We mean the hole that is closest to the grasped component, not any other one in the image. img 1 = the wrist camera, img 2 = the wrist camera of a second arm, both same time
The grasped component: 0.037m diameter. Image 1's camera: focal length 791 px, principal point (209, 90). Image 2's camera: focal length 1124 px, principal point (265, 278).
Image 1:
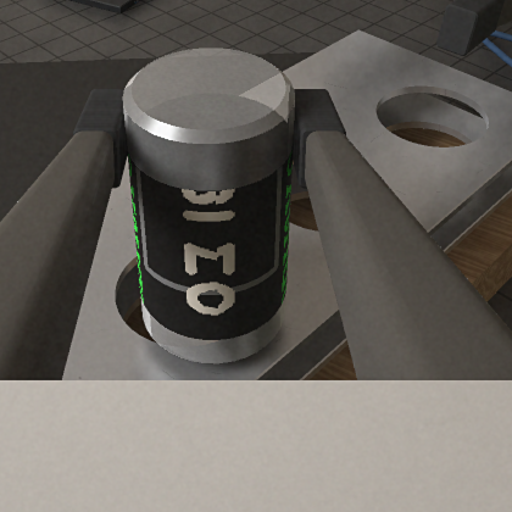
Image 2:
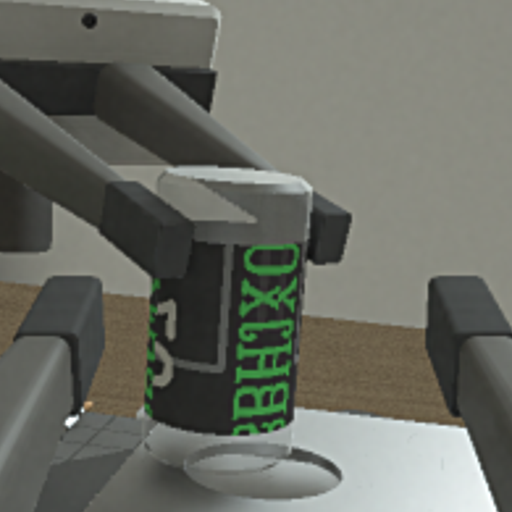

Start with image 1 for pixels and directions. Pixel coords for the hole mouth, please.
(187, 288)
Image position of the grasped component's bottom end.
(213, 310)
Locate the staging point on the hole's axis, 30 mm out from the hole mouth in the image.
(183, 204)
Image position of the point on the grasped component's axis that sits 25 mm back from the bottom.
(212, 238)
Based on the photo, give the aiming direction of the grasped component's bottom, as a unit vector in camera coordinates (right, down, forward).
[0.02, 0.85, 0.53]
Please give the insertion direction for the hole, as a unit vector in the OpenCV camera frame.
[0.02, 0.85, 0.53]
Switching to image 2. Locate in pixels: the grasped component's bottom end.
(216, 450)
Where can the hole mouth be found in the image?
(263, 469)
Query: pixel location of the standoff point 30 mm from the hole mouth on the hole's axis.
(272, 351)
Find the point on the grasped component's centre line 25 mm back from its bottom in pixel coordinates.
(223, 353)
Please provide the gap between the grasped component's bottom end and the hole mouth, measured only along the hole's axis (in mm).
2.6
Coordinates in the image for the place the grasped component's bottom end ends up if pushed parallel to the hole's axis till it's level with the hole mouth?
(215, 460)
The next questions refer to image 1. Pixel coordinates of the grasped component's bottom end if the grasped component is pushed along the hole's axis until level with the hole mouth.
(213, 317)
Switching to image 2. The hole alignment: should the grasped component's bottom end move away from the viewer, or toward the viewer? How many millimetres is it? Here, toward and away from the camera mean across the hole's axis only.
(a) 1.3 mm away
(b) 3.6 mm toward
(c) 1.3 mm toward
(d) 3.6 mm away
b
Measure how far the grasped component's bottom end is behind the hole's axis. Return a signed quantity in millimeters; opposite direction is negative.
3.6
